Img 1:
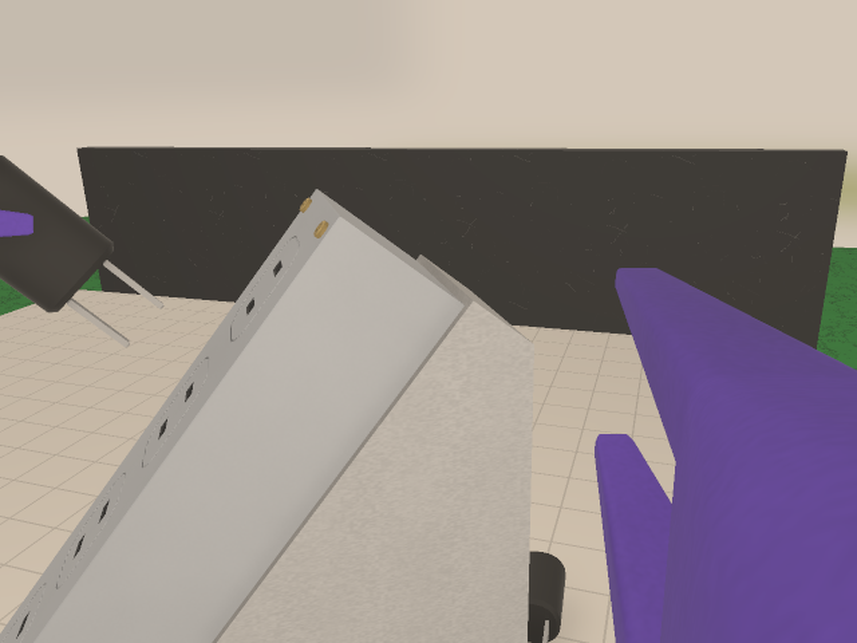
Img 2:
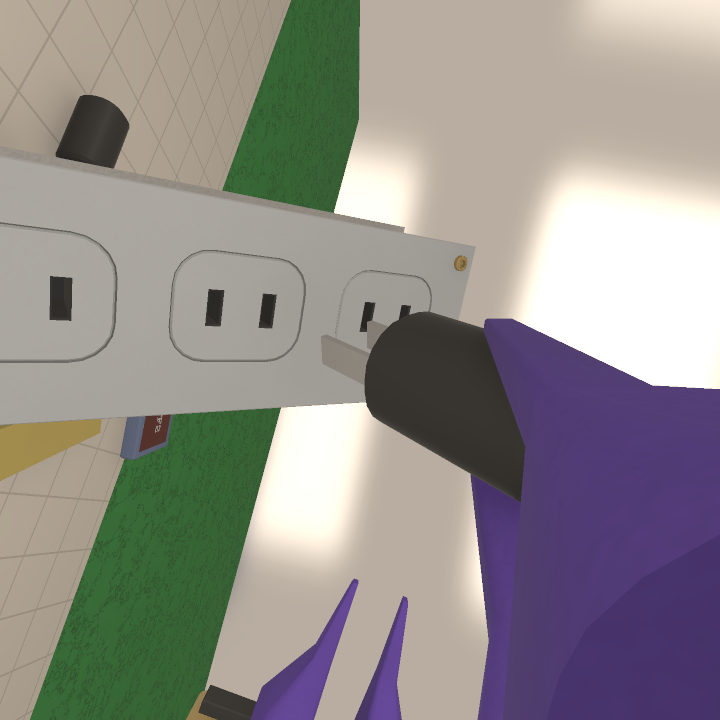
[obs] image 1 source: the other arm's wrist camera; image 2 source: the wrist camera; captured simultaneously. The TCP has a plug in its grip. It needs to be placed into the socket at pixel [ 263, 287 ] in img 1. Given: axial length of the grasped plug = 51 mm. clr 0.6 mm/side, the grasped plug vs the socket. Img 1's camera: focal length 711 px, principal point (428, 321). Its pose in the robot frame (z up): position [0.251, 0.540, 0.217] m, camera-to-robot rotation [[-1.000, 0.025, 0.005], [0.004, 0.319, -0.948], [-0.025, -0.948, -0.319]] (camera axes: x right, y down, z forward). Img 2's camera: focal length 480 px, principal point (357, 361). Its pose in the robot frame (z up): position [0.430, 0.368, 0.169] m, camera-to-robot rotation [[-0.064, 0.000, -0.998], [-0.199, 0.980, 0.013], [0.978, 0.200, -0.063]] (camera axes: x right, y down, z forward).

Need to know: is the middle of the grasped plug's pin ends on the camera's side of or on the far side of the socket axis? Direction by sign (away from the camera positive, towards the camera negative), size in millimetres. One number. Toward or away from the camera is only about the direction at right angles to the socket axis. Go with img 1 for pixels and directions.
5
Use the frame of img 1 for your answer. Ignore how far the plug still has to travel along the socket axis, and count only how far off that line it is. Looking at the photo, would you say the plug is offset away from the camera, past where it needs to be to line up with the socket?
Yes
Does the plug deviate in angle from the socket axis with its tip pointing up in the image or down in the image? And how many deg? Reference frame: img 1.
8° down
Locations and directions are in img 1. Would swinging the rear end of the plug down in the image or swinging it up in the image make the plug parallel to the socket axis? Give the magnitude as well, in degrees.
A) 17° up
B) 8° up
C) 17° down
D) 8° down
D
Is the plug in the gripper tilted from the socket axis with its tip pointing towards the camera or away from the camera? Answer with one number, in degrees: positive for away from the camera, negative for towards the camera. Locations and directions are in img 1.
1
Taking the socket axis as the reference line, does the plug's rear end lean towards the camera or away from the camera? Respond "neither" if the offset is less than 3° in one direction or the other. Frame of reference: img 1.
neither
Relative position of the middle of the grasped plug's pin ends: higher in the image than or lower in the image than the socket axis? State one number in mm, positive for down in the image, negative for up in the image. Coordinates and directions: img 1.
24
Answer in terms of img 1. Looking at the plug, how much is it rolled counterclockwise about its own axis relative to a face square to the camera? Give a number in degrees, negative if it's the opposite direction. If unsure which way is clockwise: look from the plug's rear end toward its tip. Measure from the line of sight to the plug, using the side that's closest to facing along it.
-3
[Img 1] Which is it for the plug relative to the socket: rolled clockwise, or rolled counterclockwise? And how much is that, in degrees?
14° counterclockwise
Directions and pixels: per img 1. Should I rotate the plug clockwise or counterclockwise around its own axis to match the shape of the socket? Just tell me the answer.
clockwise
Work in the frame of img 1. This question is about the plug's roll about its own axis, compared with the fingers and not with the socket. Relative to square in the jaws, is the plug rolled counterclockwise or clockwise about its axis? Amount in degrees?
0°
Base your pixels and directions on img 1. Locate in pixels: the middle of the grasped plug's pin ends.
(145, 325)
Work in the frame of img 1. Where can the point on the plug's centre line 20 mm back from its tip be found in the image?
(78, 274)
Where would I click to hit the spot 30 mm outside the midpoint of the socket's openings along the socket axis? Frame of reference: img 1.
(162, 222)
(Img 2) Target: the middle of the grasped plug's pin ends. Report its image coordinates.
(346, 341)
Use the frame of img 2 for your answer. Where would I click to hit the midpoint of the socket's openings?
(385, 318)
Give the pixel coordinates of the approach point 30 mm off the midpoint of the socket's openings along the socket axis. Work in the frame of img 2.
(461, 350)
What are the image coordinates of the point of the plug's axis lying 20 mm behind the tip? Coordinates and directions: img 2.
(412, 369)
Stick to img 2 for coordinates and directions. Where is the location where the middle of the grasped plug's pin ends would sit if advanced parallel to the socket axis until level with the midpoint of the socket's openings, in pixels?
(306, 319)
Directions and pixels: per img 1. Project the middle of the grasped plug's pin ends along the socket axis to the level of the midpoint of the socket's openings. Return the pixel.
(211, 362)
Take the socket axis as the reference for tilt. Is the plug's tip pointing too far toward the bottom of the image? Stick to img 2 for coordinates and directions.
Yes
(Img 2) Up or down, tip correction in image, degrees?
Up 3°
